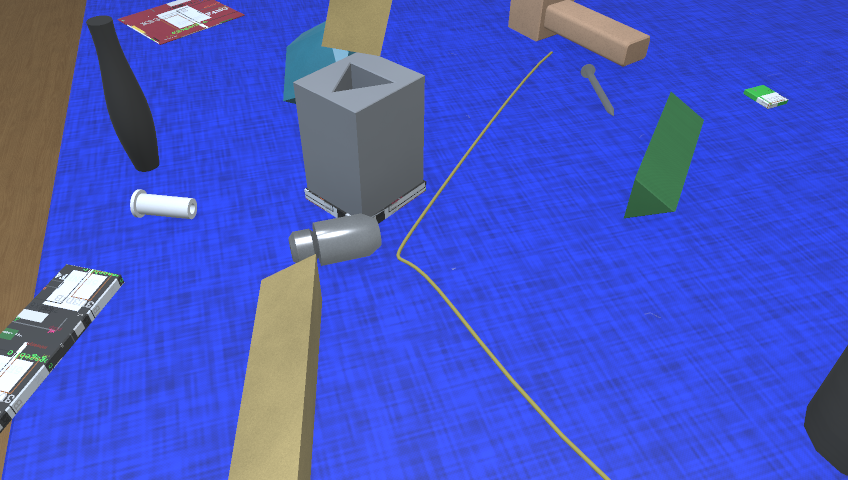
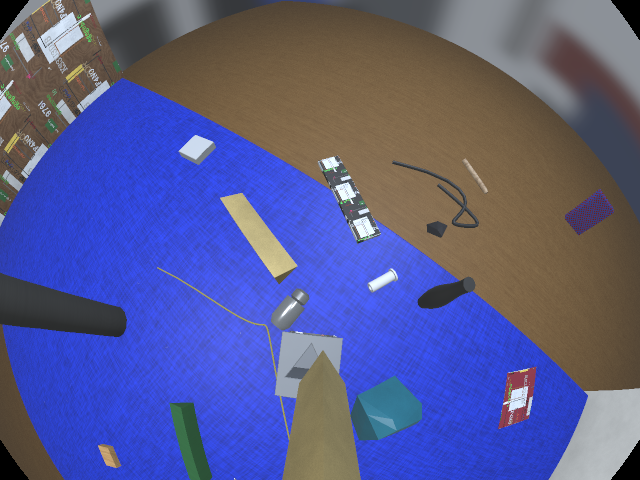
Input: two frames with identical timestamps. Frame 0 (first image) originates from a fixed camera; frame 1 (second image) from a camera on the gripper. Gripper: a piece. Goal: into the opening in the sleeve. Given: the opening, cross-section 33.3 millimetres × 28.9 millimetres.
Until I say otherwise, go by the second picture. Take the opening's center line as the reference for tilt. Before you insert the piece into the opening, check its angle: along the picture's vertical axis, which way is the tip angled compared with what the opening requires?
Up

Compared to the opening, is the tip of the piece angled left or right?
Right.

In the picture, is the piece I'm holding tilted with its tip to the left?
No

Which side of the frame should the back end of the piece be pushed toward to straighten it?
Right

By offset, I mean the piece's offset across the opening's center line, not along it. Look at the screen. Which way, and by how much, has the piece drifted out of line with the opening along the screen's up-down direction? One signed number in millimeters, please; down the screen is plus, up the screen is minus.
+1 mm

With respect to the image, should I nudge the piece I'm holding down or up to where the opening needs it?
up

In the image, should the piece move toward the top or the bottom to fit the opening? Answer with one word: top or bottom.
top

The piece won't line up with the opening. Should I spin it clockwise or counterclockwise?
Spin it 5° clockwise.

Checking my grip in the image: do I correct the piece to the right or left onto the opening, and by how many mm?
Left, 10 mm
